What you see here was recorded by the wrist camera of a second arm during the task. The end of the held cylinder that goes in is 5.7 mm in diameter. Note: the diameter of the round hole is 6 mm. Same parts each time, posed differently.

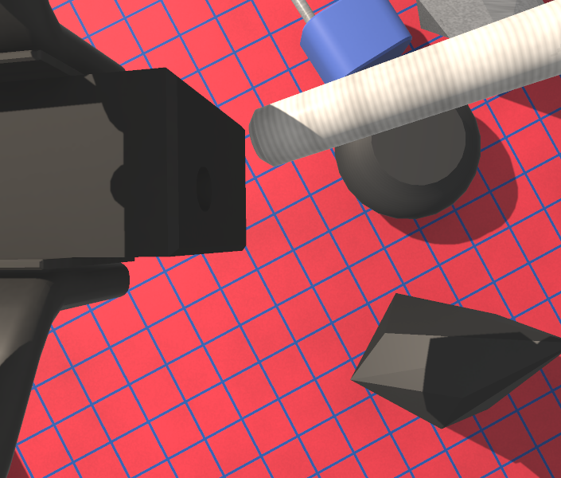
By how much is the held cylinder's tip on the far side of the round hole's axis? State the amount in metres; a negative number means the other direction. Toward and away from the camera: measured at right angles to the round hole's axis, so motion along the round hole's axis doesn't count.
-0.016
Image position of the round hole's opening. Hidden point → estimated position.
(204,189)

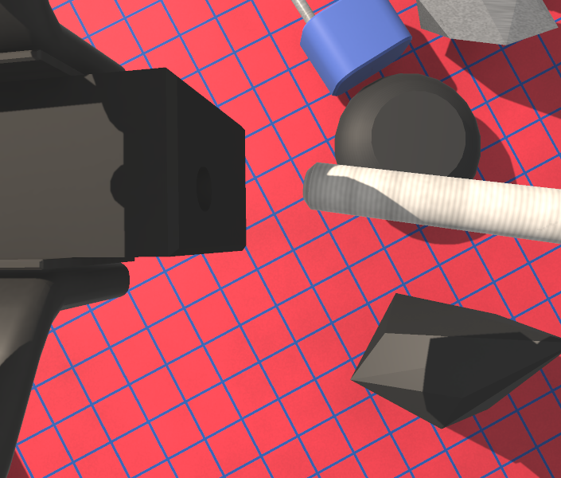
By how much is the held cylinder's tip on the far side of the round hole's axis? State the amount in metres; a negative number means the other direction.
-0.003
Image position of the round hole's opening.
(204,189)

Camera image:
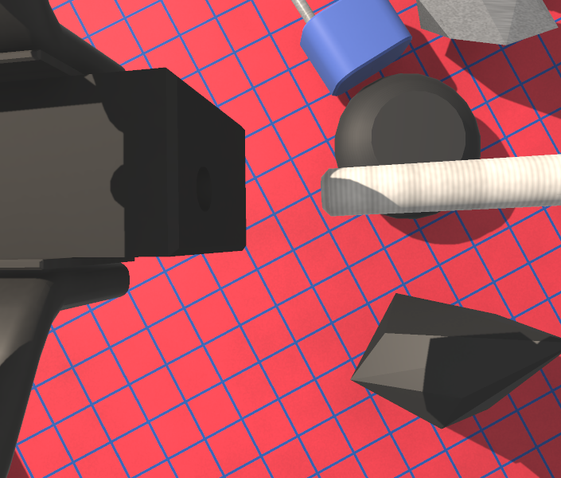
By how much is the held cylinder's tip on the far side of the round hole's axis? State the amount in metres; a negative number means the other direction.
-0.003
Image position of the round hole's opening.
(204,189)

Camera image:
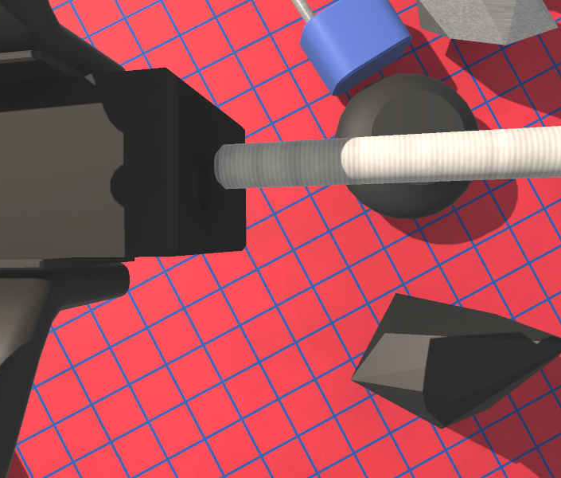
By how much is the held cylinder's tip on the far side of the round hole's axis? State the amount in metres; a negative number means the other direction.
0.000
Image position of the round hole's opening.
(204,189)
